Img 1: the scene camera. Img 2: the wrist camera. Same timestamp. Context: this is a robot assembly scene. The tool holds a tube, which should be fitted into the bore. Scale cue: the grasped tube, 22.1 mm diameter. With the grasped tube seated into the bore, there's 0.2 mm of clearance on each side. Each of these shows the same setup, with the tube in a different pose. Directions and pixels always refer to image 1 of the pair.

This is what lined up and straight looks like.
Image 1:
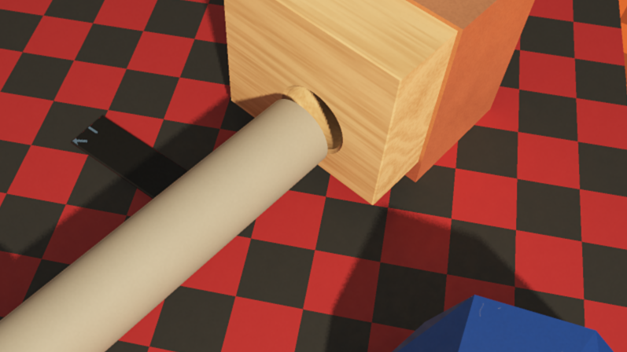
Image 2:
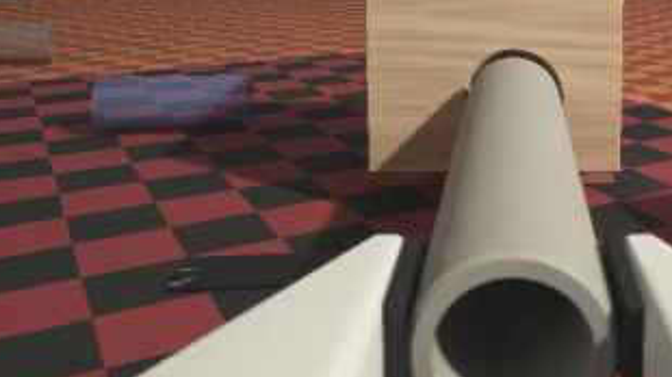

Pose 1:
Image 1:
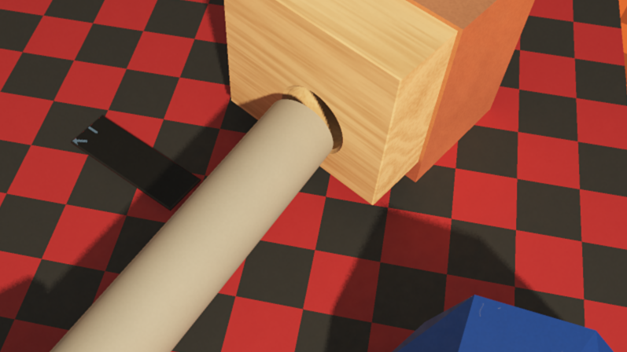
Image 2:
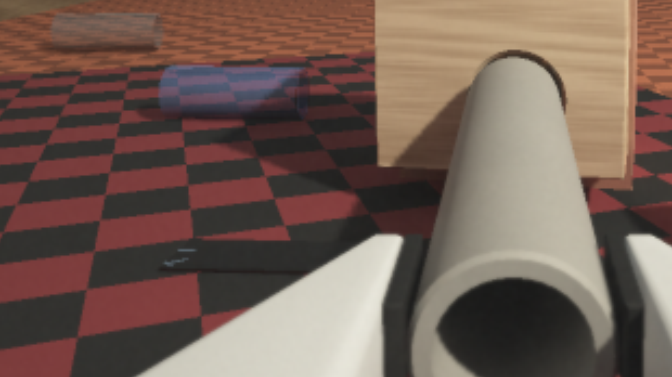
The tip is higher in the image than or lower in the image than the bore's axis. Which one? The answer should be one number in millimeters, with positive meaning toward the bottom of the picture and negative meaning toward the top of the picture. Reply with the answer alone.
-0.1

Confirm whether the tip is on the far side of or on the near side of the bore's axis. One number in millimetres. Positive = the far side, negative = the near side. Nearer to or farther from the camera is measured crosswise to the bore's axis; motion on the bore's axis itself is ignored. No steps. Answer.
-0.1

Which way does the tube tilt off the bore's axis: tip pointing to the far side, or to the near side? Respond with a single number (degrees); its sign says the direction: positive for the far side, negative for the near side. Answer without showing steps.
+5

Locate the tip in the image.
(301, 129)

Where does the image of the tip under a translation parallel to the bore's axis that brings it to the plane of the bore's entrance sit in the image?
(311, 120)

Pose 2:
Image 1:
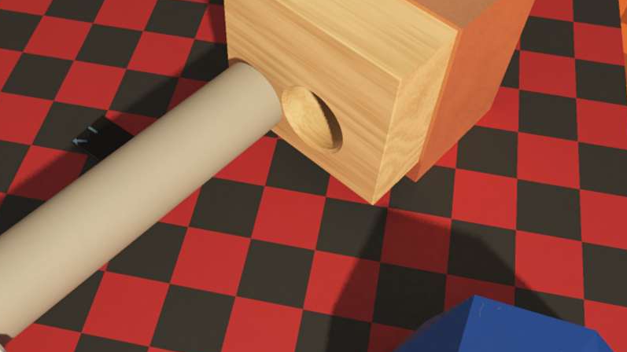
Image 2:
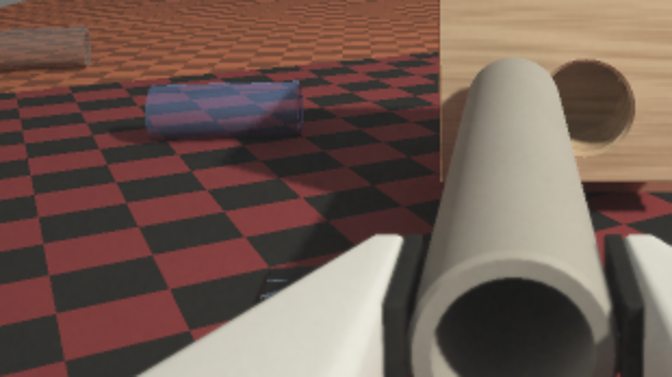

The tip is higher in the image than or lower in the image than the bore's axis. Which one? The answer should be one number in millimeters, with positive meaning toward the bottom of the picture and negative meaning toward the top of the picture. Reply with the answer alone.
-16.6

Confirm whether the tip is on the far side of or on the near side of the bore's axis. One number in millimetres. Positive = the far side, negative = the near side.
+6.7

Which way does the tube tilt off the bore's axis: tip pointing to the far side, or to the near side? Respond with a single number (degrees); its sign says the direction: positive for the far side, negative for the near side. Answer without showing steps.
0

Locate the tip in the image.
(255, 94)

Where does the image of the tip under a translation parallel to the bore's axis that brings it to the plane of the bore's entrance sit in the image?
(268, 84)

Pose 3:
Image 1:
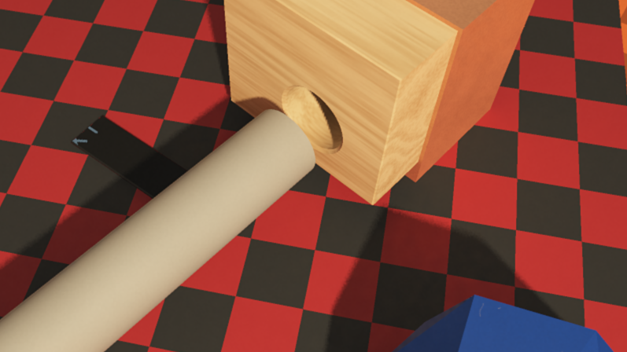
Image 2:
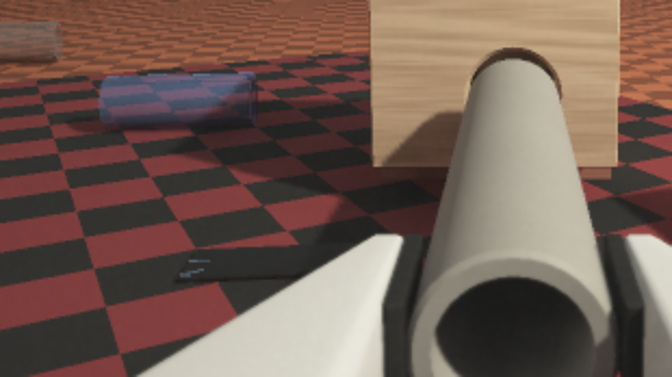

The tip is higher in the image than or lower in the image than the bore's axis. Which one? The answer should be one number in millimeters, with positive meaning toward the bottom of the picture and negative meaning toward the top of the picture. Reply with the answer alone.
0.0

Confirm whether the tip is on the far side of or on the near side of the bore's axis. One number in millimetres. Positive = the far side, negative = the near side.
+0.1

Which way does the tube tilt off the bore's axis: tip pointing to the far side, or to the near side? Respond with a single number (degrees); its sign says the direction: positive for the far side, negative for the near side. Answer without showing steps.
0

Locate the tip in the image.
(287, 141)

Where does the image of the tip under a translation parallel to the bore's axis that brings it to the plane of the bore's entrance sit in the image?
(311, 120)

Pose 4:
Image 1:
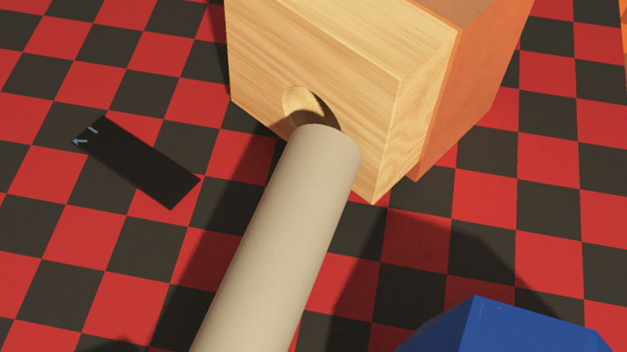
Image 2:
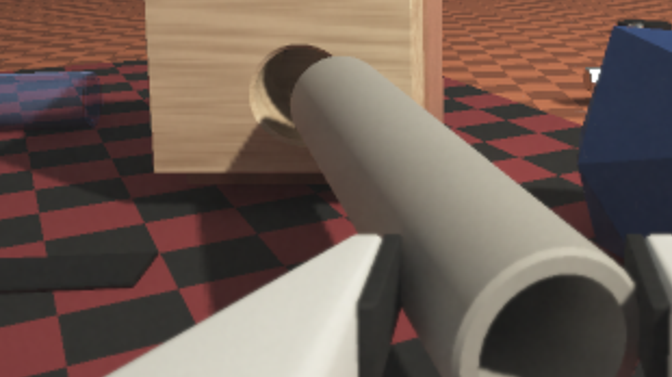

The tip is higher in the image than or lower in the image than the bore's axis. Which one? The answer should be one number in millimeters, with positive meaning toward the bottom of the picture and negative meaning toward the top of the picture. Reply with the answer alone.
+9.4

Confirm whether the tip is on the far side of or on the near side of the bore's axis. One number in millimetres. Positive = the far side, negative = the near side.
-3.7

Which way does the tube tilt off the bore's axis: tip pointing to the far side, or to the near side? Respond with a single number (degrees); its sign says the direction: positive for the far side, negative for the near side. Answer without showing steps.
+9

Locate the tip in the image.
(325, 150)

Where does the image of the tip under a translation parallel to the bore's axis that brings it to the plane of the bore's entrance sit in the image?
(336, 140)
